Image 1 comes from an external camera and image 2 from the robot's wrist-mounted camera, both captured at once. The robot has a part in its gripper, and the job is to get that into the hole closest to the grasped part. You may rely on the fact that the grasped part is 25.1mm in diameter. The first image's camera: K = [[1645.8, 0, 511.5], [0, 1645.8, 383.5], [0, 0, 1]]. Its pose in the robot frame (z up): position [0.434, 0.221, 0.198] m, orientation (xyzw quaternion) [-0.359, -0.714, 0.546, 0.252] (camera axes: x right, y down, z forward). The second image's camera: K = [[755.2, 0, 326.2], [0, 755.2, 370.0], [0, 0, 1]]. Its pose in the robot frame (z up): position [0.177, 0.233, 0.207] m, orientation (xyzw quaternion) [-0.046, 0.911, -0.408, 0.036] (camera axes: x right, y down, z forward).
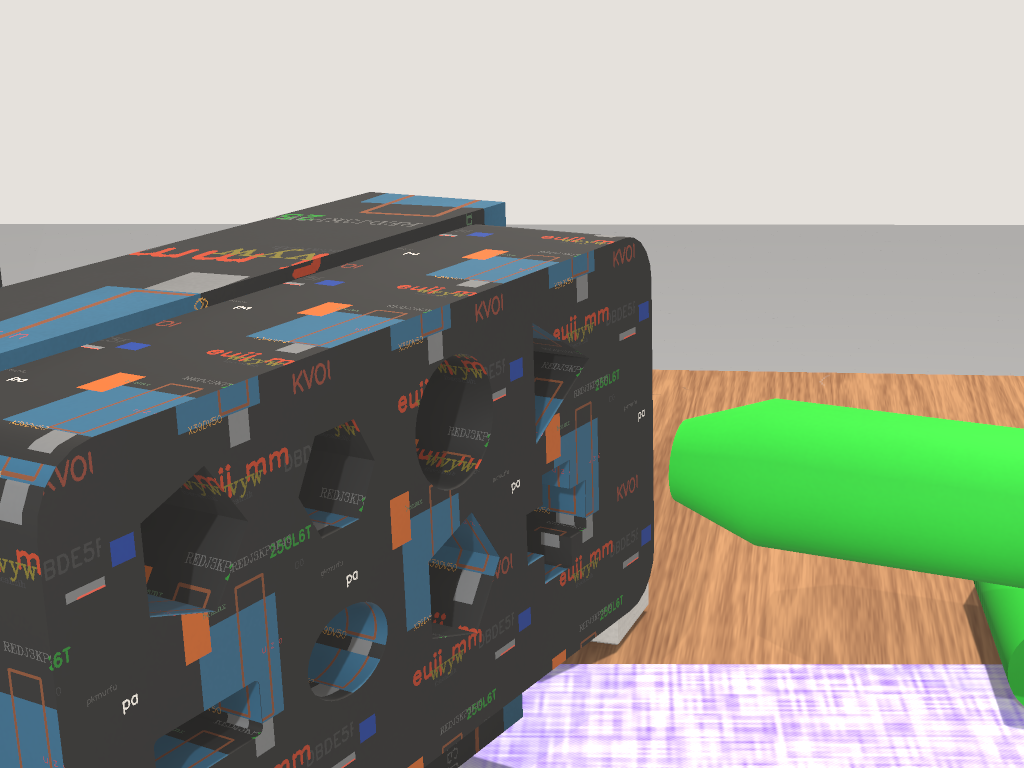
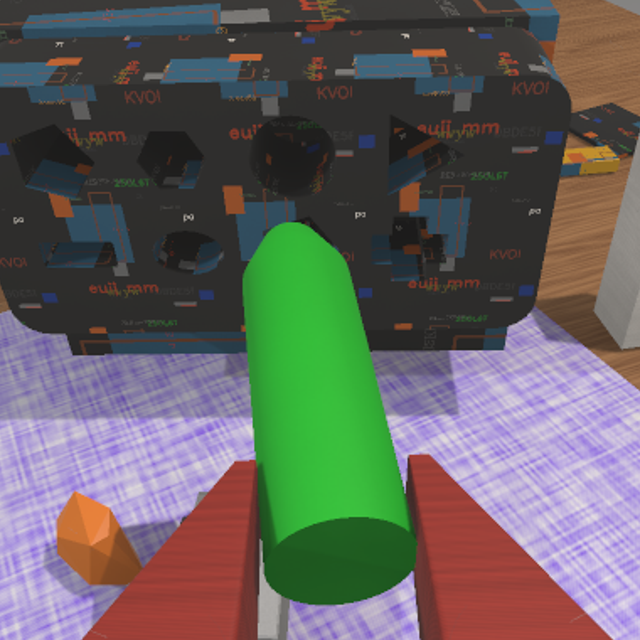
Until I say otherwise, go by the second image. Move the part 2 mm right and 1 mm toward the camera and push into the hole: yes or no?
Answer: No. That move goes the wrong way. Tilt the part's tail end 8.2° left, pivoting on its tip. Shift the part 2 mm left and 1 mm toward the camera. Then slide it straight in.
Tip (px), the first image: (682, 460)
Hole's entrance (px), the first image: (455, 422)
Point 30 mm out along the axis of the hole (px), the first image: (596, 444)
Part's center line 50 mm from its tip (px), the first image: (980, 502)
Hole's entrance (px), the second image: (292, 158)
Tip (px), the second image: (290, 247)
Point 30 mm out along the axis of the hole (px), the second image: (286, 210)
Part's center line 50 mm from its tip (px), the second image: (313, 389)
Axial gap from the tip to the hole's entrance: 46 mm
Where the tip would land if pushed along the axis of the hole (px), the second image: (298, 161)
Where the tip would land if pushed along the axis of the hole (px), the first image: (461, 424)
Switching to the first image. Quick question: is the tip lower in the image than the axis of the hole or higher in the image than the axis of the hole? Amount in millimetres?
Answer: 0 mm
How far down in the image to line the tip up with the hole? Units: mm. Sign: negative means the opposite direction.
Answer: 0
